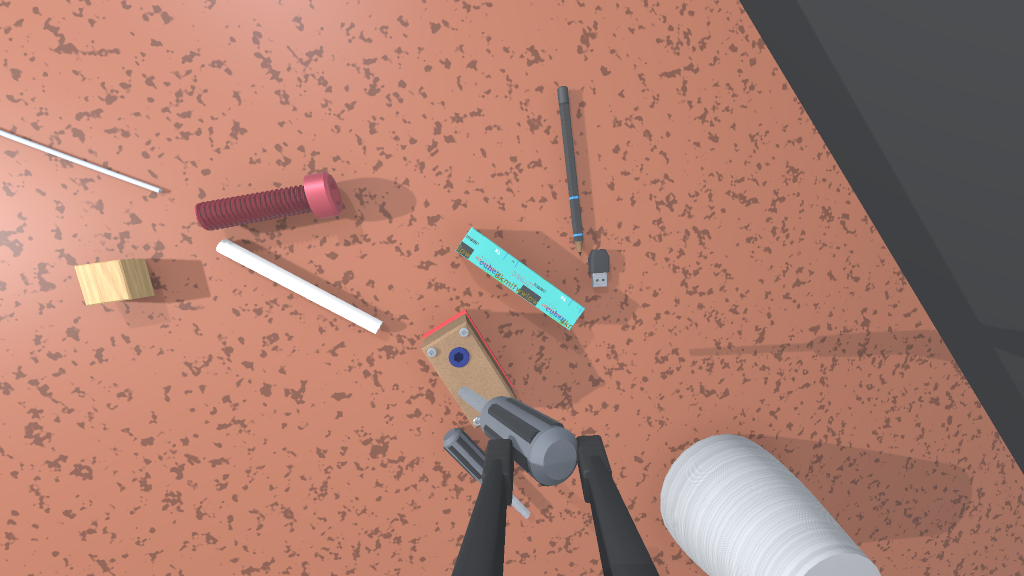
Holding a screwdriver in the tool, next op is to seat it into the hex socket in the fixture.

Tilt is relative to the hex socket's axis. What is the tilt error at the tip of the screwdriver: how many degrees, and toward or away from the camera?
8° away from the camera

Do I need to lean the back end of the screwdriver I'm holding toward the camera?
No.

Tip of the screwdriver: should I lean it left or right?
Right.

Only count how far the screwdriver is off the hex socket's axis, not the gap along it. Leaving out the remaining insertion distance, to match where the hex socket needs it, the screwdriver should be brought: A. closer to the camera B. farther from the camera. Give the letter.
A

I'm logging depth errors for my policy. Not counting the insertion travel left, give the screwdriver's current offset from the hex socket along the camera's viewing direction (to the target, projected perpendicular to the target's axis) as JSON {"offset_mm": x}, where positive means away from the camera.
{"offset_mm": 3.1}

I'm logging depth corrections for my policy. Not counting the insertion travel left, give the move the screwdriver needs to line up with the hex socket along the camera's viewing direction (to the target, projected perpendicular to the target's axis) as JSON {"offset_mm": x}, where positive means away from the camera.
{"offset_mm": -3.1}

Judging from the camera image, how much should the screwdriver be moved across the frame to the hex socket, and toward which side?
1.5 mm toward the left
